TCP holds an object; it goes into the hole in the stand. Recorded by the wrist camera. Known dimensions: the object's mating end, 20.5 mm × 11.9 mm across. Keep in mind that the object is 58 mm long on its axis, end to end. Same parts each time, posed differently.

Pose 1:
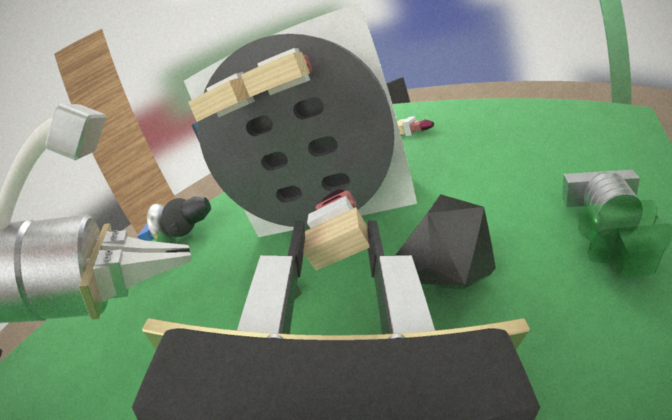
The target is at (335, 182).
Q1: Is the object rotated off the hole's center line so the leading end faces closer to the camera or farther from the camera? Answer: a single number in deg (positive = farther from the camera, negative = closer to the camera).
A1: 4
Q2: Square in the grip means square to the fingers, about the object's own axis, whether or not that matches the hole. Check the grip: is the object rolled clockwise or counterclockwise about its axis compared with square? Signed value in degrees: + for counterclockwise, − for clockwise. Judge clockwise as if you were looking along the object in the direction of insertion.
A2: 29
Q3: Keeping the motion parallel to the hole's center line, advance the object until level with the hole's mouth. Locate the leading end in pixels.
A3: (340, 180)

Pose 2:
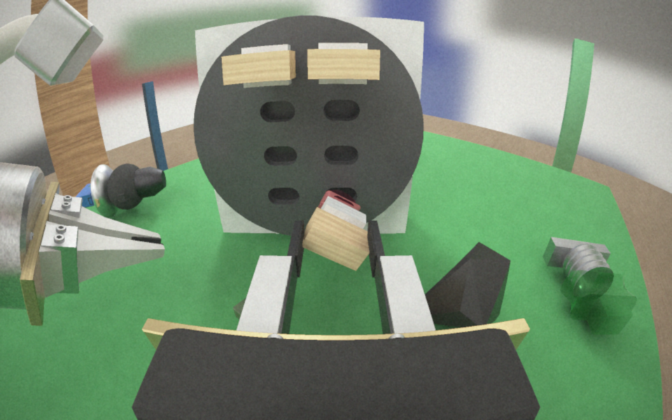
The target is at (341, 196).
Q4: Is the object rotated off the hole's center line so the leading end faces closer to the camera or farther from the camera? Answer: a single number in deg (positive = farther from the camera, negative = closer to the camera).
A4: 0
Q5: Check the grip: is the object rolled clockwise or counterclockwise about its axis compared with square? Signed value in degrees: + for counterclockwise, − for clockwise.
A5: -27
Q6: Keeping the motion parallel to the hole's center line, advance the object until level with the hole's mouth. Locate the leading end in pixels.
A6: (341, 193)

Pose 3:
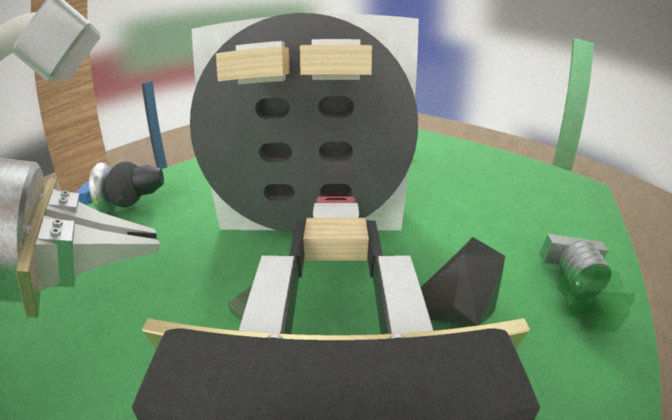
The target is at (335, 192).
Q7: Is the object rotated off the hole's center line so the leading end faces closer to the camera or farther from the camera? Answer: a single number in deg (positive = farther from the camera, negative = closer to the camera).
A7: 0
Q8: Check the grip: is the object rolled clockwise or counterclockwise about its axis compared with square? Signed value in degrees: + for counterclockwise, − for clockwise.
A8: 0
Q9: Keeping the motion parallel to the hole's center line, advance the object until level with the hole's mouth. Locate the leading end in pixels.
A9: (336, 192)

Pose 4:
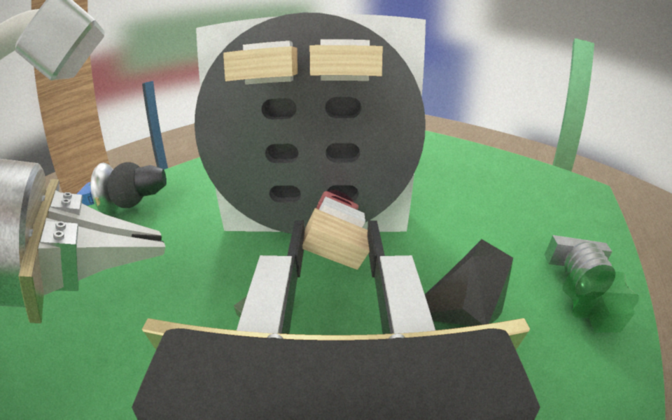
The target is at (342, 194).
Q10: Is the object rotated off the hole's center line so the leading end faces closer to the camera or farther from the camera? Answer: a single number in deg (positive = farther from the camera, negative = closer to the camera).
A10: 0
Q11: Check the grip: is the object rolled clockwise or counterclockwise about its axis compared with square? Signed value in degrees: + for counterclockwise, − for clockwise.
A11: -25
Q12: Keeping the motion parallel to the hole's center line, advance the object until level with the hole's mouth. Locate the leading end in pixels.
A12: (338, 194)

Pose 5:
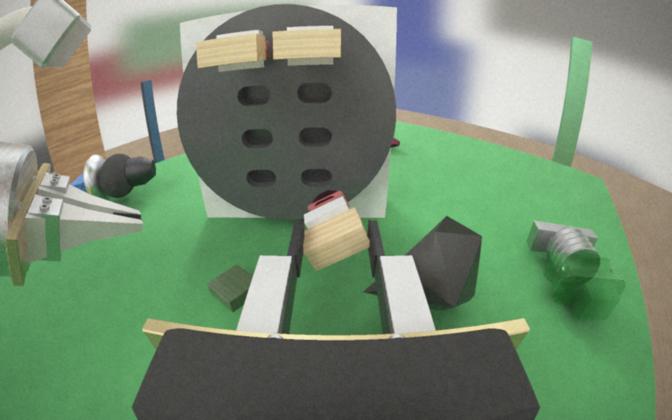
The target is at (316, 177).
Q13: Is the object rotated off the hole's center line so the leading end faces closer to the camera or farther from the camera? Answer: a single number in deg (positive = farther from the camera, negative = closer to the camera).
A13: 1
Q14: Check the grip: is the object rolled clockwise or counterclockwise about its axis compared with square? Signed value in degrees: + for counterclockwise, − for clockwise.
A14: 25
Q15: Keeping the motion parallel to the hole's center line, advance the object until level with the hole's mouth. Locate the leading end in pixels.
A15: (325, 188)

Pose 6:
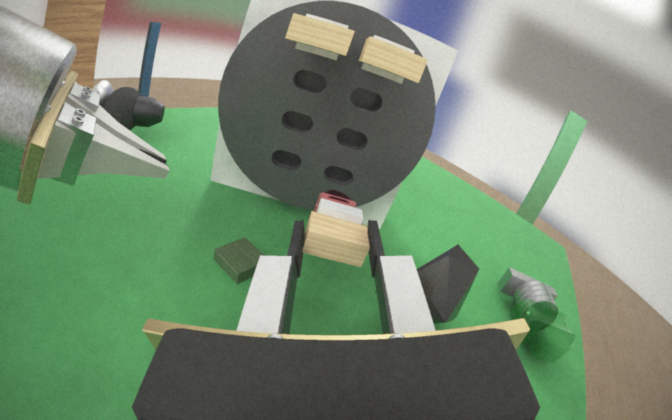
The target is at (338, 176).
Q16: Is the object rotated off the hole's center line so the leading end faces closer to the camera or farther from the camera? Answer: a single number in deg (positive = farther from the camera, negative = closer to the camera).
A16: 0
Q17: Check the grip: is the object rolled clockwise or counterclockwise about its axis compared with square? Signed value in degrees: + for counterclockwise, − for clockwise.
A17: -18
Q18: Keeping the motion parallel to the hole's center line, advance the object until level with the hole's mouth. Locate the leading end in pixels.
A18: (335, 182)

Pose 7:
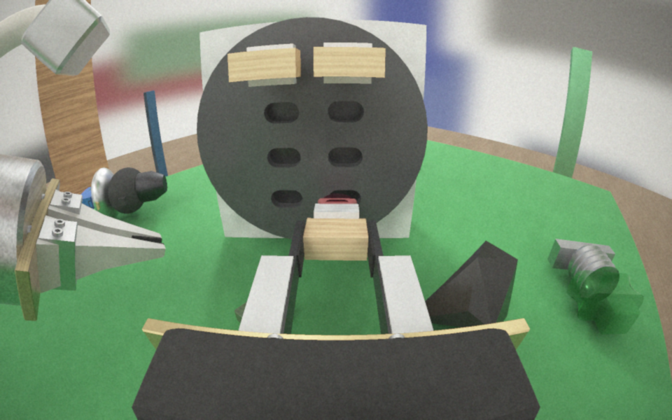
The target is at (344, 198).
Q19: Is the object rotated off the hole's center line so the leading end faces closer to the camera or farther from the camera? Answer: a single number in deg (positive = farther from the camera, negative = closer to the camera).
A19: 0
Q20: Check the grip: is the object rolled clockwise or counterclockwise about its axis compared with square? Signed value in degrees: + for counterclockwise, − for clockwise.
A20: 0
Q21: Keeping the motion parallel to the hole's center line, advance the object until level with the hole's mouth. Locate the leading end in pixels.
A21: (337, 197)

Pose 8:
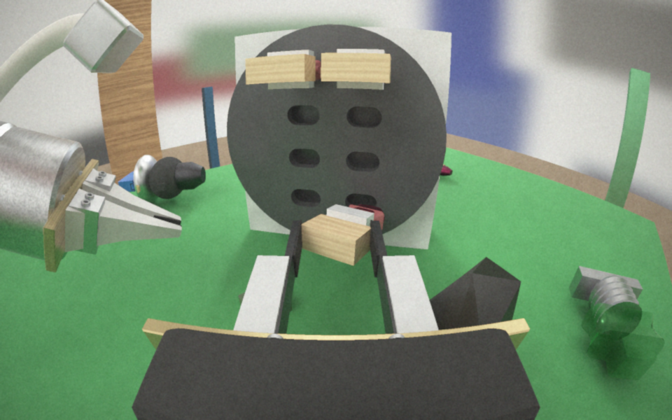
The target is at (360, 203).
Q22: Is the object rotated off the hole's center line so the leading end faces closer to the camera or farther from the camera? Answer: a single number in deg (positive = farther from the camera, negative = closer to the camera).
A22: 3
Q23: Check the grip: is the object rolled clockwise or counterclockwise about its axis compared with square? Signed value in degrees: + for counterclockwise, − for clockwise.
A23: -3
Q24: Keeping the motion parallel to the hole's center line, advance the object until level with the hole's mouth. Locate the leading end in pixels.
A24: (375, 207)
